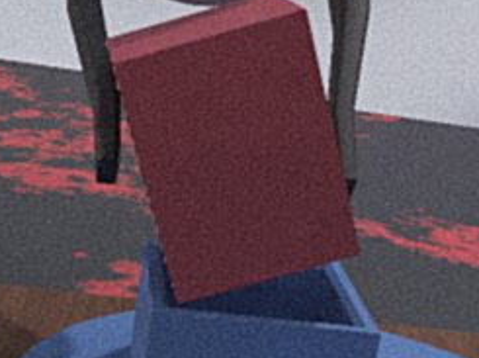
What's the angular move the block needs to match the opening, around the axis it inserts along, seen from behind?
2.2 degrees clockwise
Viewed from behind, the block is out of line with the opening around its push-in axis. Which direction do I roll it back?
Clockwise
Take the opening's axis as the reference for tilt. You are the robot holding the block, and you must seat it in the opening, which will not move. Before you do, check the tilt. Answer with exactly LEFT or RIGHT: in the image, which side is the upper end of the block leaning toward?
LEFT
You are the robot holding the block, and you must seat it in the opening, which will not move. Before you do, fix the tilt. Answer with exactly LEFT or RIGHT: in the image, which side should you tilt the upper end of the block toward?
RIGHT
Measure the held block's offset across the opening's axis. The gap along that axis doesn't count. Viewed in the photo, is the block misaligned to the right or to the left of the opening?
Left
